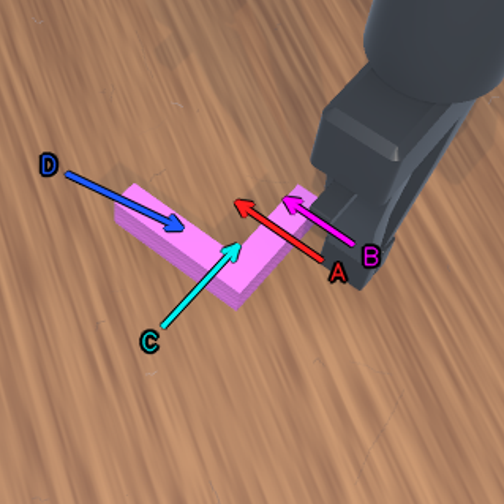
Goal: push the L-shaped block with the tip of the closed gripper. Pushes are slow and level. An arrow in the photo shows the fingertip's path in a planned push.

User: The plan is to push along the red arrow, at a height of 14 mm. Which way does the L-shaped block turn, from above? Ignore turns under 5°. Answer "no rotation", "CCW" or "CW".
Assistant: CCW
